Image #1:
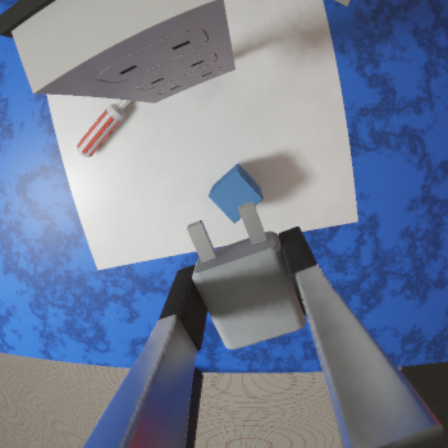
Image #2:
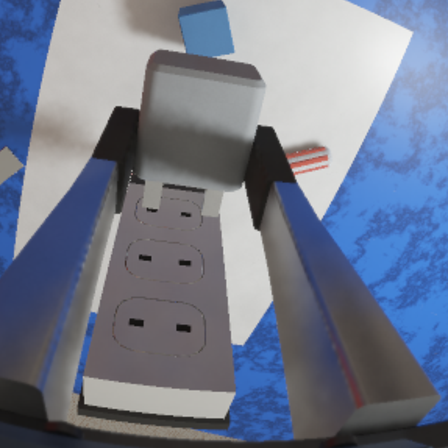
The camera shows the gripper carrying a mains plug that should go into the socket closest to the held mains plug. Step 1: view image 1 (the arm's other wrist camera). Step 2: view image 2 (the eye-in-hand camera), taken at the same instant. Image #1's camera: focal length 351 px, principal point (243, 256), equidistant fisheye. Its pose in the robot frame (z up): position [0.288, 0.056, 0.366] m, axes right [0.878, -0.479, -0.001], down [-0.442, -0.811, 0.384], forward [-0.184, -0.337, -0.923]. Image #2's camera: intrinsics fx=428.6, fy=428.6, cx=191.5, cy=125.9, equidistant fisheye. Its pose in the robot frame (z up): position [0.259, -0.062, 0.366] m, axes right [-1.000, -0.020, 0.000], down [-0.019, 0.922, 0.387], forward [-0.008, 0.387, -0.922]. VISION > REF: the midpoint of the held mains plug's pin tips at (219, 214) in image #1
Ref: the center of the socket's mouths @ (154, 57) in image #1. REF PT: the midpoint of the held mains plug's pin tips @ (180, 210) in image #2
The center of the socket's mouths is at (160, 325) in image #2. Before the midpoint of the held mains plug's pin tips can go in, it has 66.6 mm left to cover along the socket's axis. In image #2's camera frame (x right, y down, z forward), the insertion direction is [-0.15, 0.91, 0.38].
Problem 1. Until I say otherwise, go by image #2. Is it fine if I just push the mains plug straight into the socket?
Yes. It's lined up and straight, so push it straight in.
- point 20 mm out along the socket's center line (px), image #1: (173, 103)
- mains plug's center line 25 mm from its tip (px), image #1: (241, 268)
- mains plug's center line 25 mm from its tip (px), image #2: (191, 151)
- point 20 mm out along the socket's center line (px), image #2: (164, 296)
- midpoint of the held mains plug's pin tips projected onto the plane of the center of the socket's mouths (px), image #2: (160, 325)
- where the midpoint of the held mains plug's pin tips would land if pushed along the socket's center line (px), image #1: (154, 57)
